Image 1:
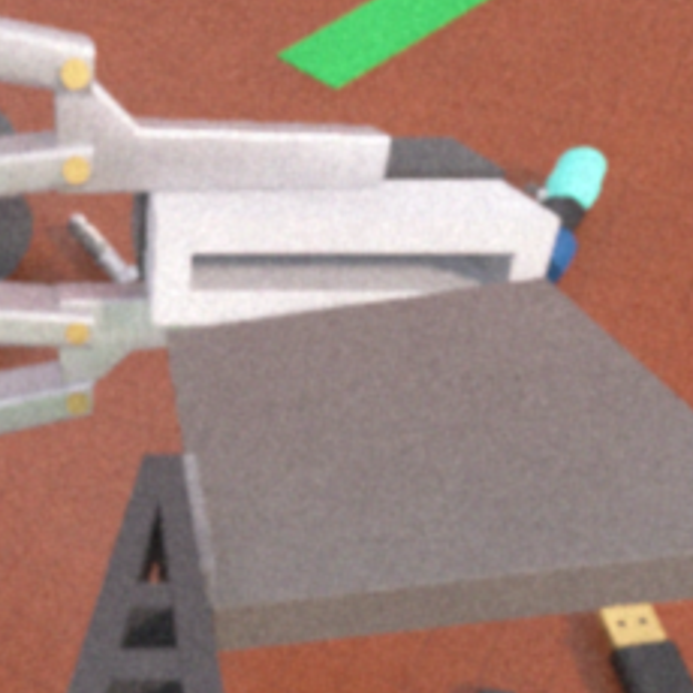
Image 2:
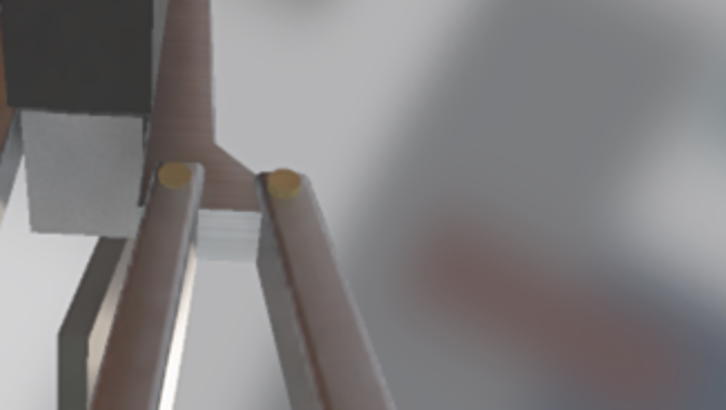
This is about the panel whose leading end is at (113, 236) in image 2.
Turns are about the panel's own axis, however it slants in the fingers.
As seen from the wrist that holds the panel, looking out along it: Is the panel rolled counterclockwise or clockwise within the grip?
counterclockwise

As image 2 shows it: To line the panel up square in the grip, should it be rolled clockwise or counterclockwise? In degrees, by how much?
9° counterclockwise
